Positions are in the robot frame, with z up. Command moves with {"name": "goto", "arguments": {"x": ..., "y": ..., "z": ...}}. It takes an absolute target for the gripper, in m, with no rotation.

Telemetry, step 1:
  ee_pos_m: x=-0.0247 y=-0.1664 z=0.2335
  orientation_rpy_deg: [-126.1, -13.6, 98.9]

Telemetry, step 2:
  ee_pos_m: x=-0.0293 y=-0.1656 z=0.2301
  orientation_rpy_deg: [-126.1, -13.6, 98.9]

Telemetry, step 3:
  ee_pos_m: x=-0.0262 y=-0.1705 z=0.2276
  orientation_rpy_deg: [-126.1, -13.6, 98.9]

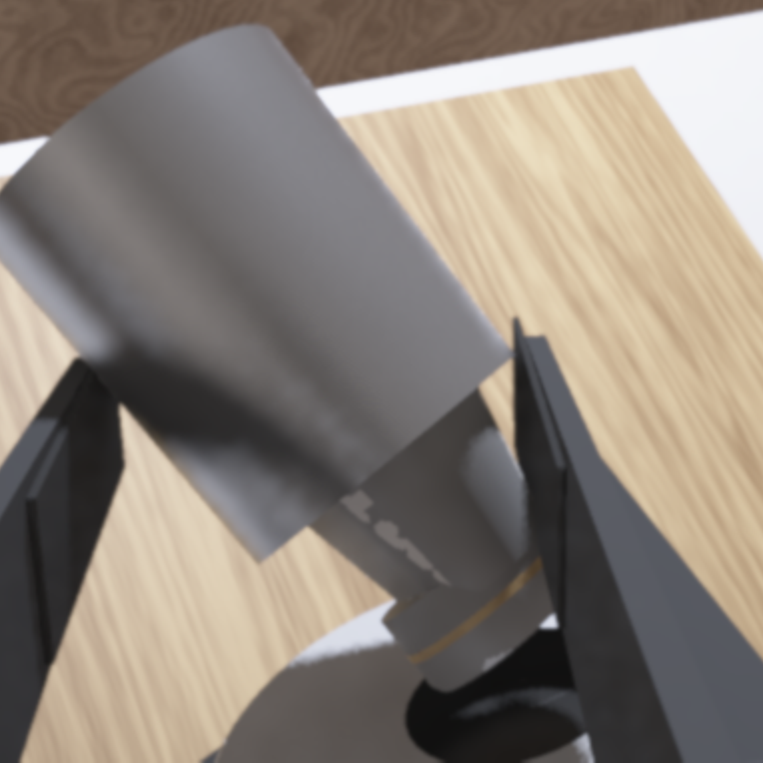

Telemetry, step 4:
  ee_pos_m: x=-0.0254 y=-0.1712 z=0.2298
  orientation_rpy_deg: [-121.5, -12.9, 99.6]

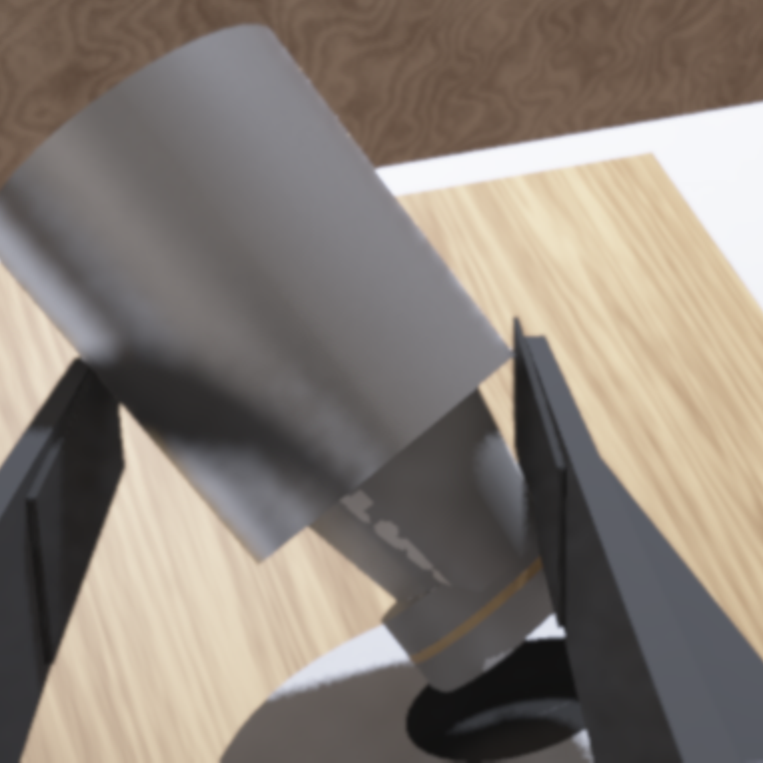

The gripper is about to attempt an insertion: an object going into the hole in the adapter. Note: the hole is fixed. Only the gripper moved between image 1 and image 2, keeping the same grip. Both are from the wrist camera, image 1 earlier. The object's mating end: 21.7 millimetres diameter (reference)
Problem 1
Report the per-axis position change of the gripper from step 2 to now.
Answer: x=0.0039 y=-0.0056 z=-0.0003
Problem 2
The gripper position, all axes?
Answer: x=-0.0254 y=-0.1712 z=0.2298
